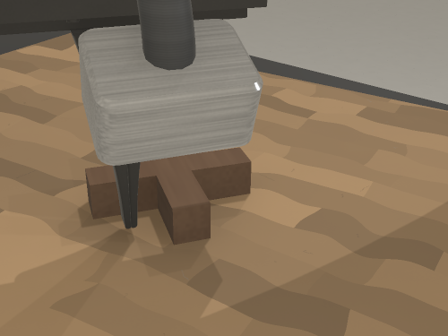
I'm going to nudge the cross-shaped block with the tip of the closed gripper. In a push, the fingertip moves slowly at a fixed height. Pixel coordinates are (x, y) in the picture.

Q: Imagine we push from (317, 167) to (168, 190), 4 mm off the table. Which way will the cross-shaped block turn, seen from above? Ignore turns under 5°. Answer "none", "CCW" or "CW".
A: none
